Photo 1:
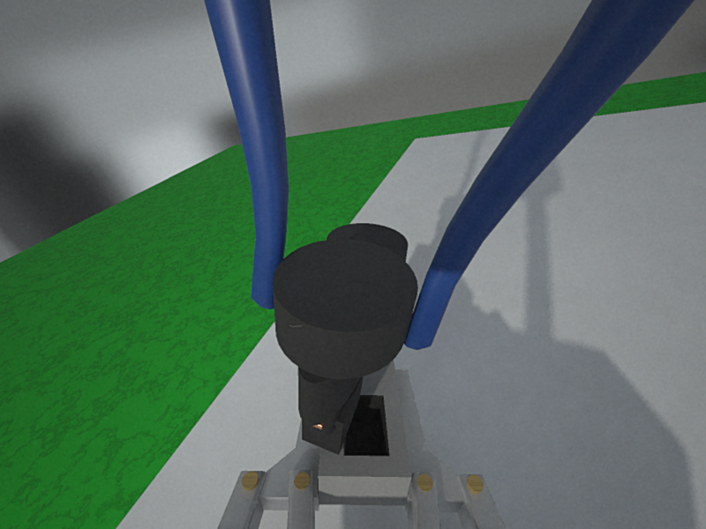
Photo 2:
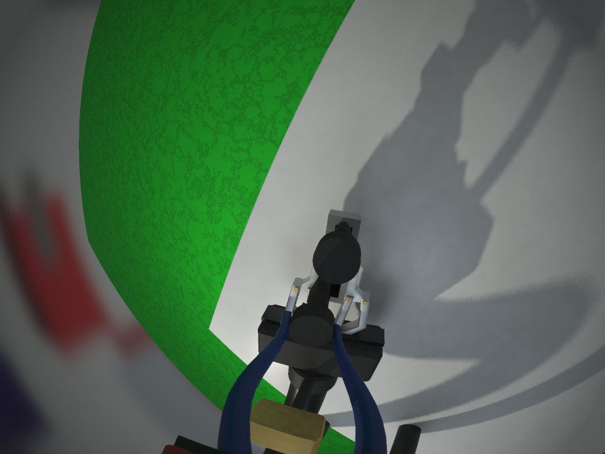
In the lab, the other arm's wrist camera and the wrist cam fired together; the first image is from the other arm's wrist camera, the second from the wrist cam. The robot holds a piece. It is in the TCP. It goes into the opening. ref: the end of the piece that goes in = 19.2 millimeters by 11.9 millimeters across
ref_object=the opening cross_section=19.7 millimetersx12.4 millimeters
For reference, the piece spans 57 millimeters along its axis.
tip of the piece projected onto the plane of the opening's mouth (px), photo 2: (320, 284)

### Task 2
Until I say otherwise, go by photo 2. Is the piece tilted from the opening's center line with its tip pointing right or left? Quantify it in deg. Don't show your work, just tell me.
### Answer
3.4° left

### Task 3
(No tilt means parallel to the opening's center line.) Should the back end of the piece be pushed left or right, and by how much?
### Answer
Left, 3.4°
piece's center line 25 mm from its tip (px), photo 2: (316, 303)

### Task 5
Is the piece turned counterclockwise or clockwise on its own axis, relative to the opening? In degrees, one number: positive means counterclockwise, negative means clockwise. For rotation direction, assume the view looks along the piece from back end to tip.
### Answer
-19.1
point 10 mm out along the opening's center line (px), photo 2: (331, 293)
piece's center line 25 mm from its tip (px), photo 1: (337, 369)

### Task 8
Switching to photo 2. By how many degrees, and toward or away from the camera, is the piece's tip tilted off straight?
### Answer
3.6 degrees, toward the camera.

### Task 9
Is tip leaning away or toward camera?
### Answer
toward
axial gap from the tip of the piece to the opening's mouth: 0.0010 m
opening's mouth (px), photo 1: (365, 422)
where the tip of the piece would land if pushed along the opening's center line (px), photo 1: (332, 421)

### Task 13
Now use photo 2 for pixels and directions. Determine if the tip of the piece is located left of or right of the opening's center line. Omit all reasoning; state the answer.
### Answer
left

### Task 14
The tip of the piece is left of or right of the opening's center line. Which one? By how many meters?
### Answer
0.0107 m left
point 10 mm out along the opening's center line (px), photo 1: (367, 402)
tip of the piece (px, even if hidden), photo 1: (332, 419)
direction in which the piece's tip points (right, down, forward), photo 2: [0.18, -0.39, 0.90]
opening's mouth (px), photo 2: (332, 287)

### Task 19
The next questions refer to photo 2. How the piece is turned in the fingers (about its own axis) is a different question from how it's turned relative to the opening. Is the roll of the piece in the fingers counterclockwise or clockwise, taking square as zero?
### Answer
clockwise
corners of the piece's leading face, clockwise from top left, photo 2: (319, 275), (331, 280), (321, 294), (310, 289)
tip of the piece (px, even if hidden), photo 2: (320, 285)

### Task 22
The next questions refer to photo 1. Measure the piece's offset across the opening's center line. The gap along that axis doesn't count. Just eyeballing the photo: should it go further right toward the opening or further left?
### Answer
It should go further right.
